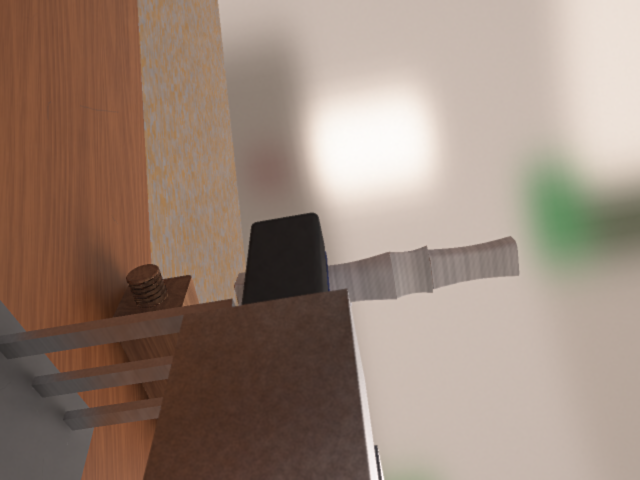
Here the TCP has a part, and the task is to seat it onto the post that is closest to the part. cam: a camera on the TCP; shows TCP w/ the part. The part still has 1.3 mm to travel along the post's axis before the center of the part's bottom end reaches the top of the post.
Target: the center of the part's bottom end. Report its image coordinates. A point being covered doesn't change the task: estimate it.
(241, 299)
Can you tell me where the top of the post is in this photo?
(235, 310)
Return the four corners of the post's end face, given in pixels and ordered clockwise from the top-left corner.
(232, 298), (239, 314), (238, 323), (232, 307)
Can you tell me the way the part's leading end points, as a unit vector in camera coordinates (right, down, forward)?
[-0.98, 0.16, 0.08]
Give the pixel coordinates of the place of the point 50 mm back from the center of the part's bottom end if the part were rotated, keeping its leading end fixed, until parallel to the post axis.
(434, 268)
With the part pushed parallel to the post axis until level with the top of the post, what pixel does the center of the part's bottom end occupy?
(236, 300)
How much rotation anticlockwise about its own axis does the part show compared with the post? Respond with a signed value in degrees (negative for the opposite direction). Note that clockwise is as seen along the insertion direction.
-23.5
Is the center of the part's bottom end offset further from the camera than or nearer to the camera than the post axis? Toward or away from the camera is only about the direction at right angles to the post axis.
further
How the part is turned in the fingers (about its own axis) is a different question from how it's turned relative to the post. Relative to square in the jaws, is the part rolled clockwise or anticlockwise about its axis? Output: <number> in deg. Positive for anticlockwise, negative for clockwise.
-14.8
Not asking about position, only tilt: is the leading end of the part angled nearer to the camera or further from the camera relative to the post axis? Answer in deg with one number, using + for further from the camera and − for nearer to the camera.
0.0
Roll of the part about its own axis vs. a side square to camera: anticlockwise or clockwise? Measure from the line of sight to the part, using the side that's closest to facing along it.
anticlockwise
